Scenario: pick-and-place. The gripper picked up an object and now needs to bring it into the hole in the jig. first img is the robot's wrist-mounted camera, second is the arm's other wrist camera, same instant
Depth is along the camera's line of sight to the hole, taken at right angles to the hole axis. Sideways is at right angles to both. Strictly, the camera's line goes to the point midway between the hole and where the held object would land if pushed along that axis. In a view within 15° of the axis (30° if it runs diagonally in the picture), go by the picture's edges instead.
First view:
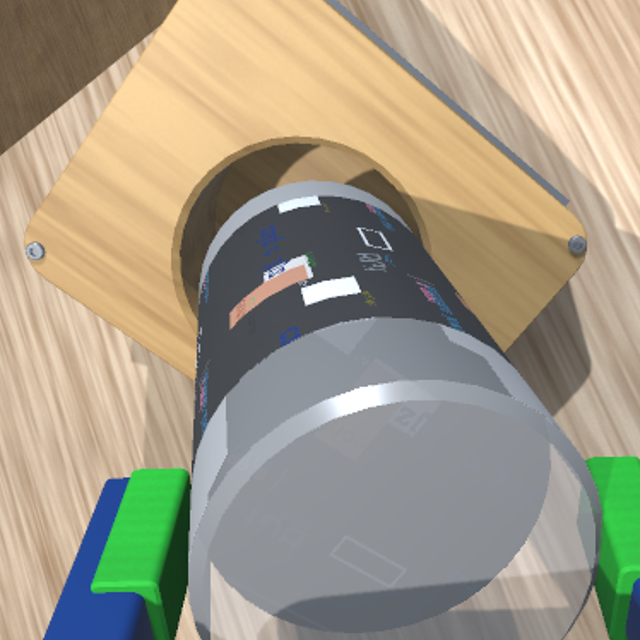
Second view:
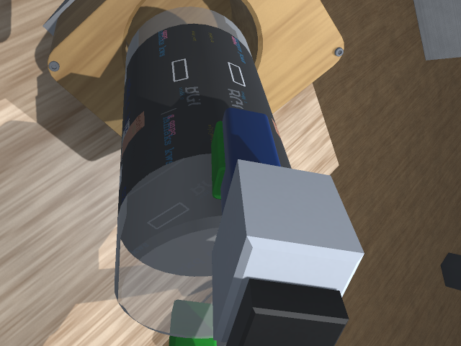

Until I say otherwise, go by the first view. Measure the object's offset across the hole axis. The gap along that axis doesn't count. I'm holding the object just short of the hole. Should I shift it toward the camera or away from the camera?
I should shift it toward the camera.

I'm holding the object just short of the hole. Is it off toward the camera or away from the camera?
It's off away from the camera.

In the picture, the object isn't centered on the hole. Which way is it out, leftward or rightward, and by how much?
Rightward, 5 mm

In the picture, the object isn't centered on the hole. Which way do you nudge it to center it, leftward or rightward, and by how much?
Leftward, 5 mm

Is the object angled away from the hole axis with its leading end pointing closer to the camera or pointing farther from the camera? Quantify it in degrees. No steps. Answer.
0.5° closer

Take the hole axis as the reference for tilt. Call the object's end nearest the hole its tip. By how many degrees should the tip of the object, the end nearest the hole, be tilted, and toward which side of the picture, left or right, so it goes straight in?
10.1° to the right
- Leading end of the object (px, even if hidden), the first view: [315, 291]
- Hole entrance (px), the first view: [302, 270]
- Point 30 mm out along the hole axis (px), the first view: [293, 300]
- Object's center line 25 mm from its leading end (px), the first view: [325, 324]
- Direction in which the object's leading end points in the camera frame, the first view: [-0.20, -0.40, 0.89]
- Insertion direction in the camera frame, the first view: [-0.04, -0.35, 0.93]
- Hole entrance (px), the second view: [194, 52]
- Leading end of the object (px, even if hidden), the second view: [189, 65]
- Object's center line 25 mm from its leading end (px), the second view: [193, 93]
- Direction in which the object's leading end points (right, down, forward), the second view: [-0.13, -0.68, 0.72]
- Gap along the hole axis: 9 mm
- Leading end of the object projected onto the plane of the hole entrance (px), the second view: [186, 58]
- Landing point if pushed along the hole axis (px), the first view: [317, 283]
